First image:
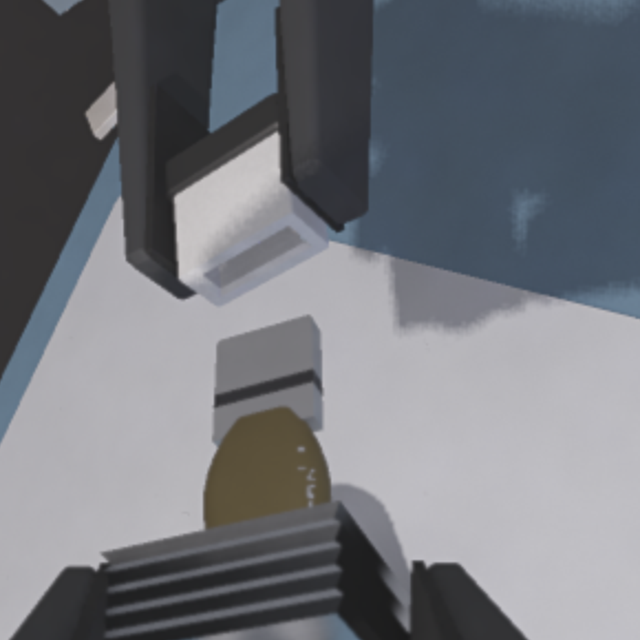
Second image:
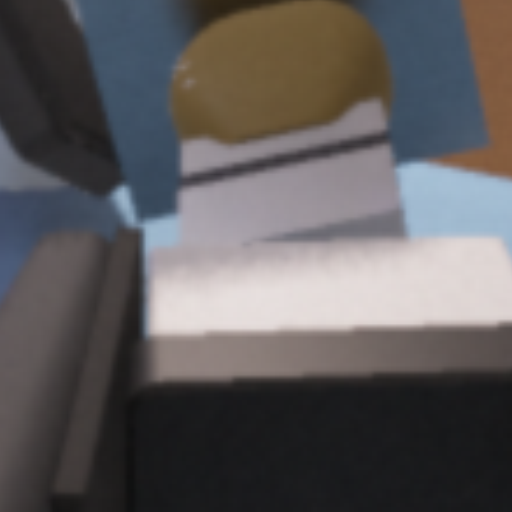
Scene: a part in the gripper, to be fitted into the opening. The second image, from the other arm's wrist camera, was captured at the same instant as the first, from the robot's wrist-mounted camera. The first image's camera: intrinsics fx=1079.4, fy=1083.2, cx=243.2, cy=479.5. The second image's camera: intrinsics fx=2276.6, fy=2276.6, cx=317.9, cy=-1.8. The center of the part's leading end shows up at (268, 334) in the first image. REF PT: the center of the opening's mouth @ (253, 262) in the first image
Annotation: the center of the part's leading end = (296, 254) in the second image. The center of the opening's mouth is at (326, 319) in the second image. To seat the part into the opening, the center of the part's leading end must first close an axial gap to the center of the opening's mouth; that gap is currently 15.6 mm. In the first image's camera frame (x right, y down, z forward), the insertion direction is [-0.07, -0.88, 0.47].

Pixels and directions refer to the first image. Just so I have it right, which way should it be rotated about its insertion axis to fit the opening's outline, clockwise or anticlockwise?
Anticlockwise
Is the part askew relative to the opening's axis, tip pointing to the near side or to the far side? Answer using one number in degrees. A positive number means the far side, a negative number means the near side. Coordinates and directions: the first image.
+4.8
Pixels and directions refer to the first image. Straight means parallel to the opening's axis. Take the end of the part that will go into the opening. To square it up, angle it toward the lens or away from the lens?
Toward the lens
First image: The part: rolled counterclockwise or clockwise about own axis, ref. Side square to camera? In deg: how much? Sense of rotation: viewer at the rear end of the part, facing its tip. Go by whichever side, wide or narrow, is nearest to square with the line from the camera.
Counterclockwise, 24.4 deg
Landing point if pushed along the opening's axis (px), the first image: (261, 262)
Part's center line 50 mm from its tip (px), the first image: (265, 600)
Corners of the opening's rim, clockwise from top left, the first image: (202, 278), (287, 230), (305, 246), (221, 292)
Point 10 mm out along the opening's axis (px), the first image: (257, 308)
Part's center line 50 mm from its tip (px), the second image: (274, 19)
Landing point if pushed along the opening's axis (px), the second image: (311, 331)
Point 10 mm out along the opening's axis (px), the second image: (315, 269)
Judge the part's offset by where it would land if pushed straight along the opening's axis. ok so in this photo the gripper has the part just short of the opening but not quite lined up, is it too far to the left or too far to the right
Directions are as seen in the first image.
too far to the right
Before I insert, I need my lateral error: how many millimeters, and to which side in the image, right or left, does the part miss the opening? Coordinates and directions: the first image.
1.4 mm, right
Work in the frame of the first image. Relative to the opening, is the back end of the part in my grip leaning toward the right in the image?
No
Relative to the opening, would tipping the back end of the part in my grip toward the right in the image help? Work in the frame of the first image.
Yes
